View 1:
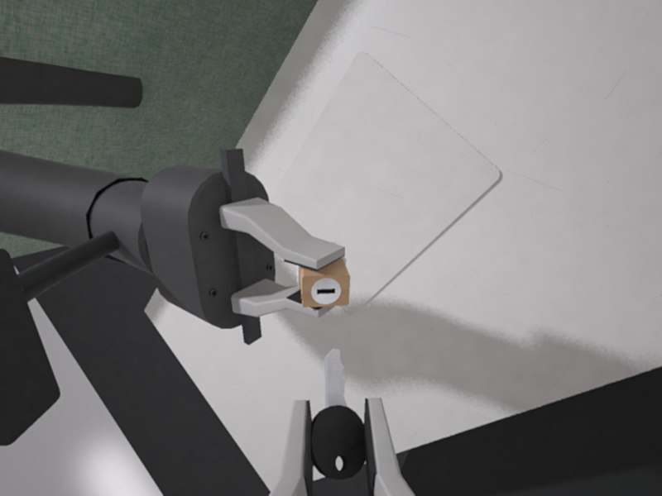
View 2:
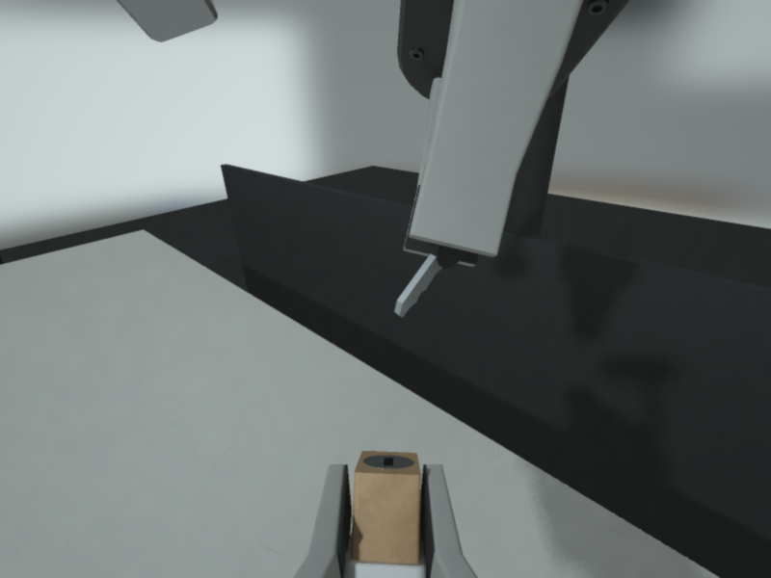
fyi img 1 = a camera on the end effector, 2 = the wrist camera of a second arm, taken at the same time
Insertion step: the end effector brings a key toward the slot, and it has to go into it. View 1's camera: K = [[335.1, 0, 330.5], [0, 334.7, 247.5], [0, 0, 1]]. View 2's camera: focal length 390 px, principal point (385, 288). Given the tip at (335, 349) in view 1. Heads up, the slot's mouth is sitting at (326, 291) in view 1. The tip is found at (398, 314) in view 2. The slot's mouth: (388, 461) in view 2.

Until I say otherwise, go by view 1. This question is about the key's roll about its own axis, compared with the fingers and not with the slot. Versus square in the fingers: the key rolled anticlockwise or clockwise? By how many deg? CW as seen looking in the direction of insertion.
30.0 degrees clockwise

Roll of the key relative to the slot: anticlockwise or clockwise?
clockwise

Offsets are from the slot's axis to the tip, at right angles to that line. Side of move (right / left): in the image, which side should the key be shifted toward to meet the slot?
Right

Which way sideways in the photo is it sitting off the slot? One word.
left

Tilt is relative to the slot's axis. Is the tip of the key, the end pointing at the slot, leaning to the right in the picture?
Yes

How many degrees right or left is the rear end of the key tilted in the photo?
9.8° left.

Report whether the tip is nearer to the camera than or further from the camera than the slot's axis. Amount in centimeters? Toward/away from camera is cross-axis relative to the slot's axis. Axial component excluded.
0.14 cm further

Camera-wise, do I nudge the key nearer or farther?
nearer

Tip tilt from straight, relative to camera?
33.2° toward the camera.

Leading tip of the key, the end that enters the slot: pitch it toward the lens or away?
Away
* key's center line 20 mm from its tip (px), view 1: (337, 411)
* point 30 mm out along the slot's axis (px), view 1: (334, 329)
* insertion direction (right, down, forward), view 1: [-0.12, -0.37, 0.92]
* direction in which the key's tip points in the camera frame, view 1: [-0.03, -0.83, 0.56]
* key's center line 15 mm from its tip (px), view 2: (428, 272)
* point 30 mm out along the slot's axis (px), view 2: (391, 349)
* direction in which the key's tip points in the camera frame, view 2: [-0.59, 0.81, -0.06]
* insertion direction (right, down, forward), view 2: [-0.03, 0.99, -0.17]
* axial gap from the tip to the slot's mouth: 4.00 cm
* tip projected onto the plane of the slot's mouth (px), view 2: (394, 462)
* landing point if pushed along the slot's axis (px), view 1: (324, 294)

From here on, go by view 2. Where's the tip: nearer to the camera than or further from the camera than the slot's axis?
nearer
